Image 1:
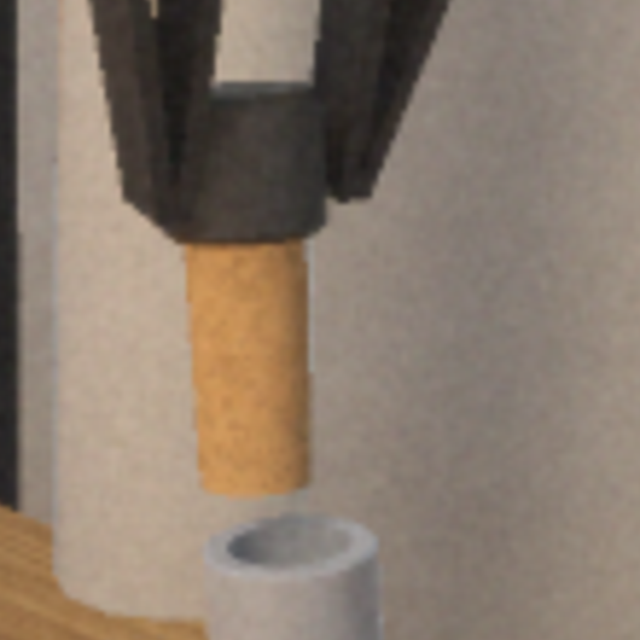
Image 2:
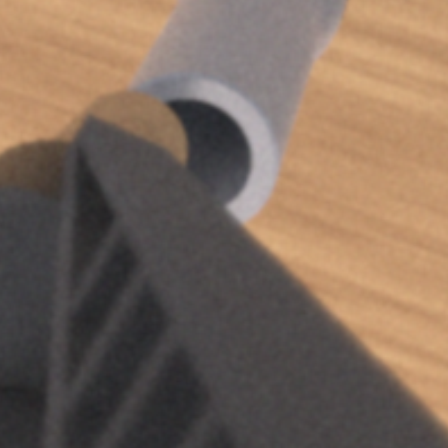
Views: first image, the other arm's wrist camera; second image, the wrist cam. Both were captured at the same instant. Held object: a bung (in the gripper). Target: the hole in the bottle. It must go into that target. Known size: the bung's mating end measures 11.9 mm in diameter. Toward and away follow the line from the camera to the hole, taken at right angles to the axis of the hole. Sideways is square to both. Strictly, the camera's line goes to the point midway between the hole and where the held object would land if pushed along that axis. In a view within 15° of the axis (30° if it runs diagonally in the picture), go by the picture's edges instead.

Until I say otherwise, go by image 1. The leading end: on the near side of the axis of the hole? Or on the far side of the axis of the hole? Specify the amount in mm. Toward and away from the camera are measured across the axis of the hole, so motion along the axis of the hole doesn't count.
4.9 mm to the far side

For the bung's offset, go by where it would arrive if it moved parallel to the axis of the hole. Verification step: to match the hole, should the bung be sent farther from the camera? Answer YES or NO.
NO

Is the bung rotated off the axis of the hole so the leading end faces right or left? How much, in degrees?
1° left

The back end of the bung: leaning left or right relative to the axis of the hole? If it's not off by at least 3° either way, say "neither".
neither

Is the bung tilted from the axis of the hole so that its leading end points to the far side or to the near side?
Near side

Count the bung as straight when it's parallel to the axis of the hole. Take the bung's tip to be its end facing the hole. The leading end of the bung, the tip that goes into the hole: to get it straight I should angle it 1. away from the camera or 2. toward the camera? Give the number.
1

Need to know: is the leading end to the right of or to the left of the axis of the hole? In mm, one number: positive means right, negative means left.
-2.9

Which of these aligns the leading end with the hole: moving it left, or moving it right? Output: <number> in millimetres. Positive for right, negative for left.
2.9

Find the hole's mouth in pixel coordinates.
(289, 543)

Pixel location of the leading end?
(256, 482)

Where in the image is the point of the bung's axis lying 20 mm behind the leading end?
(247, 285)

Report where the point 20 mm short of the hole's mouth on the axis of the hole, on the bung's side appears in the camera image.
(276, 349)

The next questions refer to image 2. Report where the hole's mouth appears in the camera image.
(189, 157)

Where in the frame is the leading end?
(129, 146)

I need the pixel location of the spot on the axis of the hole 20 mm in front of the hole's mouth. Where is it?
(151, 242)

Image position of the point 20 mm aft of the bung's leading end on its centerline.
(75, 213)

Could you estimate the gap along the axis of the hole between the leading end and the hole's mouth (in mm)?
4.9

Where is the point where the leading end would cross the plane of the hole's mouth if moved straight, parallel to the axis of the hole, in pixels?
(139, 128)

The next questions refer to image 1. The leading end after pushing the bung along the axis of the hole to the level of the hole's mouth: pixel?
(259, 528)

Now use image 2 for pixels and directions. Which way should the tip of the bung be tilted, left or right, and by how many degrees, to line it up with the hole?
Left, 4 degrees

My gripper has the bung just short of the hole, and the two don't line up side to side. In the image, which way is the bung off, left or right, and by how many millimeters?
Left, 5.7 mm

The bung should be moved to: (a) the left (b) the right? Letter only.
b
